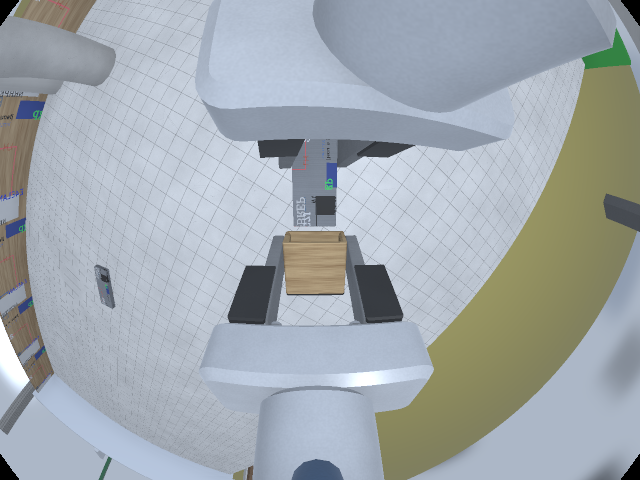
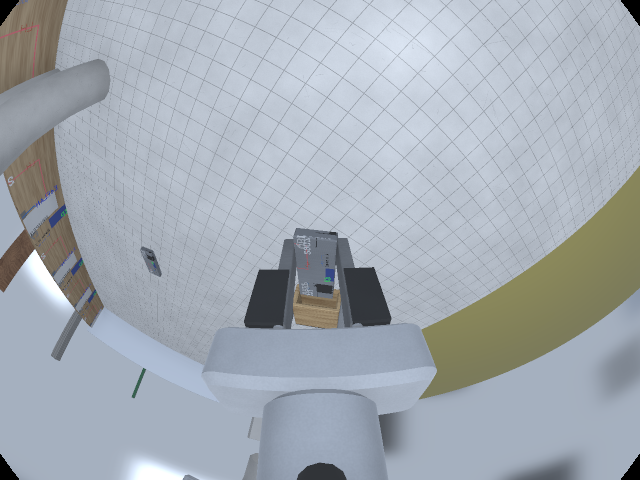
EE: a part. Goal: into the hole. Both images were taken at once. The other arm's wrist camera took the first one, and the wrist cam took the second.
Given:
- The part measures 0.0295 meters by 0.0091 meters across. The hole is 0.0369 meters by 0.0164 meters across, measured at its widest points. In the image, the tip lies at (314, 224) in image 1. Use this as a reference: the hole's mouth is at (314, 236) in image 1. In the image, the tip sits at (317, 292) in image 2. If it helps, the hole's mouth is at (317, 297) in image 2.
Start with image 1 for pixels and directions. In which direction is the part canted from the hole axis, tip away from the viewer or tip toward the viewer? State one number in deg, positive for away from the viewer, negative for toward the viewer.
0
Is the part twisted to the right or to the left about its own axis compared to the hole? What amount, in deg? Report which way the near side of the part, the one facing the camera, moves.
0°
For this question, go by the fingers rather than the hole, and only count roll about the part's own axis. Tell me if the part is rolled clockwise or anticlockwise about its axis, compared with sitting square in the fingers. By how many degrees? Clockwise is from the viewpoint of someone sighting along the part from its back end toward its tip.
clockwise, 11°
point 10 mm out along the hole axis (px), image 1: (314, 223)
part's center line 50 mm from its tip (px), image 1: (314, 154)
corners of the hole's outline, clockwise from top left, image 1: (290, 232), (338, 232), (341, 240), (288, 241)
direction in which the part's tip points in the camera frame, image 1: [0.00, 0.92, 0.38]
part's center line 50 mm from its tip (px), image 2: (316, 257)
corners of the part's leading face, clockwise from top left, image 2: (302, 287), (332, 291), (331, 298), (301, 294)
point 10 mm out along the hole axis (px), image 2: (317, 291)
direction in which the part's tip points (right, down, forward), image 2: [0.00, 0.70, 0.71]
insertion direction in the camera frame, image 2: [0.00, 0.70, 0.71]
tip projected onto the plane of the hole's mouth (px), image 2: (317, 298)
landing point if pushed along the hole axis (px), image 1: (314, 236)
